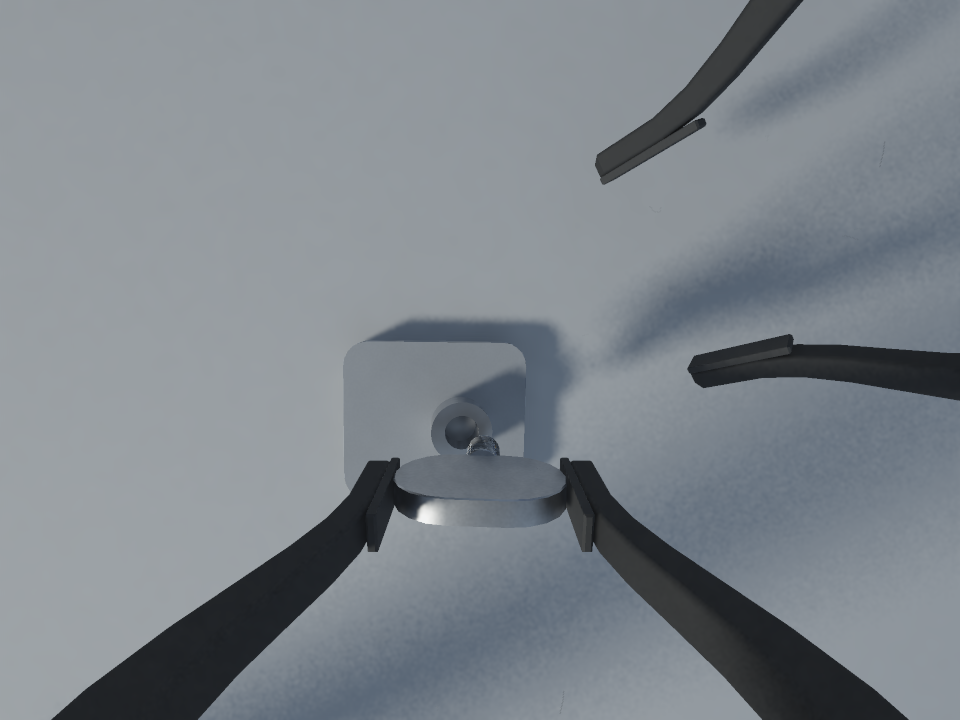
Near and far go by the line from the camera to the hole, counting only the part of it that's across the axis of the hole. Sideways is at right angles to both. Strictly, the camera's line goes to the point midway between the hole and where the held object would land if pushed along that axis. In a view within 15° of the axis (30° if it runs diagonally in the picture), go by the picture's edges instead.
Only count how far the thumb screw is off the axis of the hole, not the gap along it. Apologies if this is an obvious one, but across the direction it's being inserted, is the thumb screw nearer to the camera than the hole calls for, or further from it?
further
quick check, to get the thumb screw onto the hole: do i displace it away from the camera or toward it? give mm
toward the camera, 4.6 mm
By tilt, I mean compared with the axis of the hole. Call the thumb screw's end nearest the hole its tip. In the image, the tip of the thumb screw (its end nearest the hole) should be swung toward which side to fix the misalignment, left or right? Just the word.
left
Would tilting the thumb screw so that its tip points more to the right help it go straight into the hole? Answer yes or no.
no
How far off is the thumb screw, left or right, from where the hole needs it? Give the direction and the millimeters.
4.3 mm right
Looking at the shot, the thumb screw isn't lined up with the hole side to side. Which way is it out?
Right
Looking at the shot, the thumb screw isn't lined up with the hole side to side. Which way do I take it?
Left
